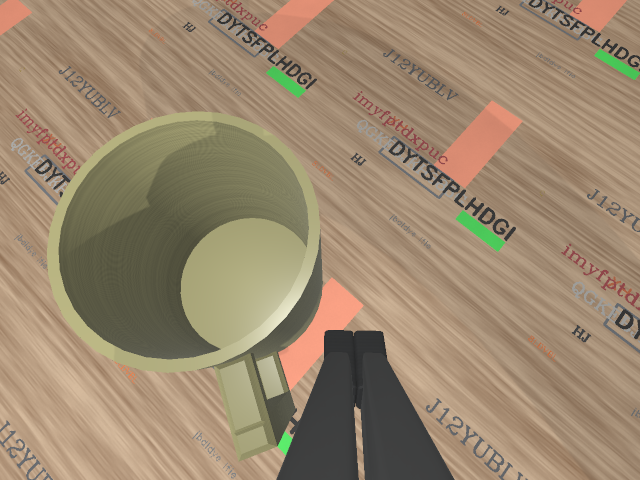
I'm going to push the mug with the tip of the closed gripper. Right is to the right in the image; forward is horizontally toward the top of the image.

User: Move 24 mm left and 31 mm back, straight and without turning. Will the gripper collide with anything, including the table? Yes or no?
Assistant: Yes
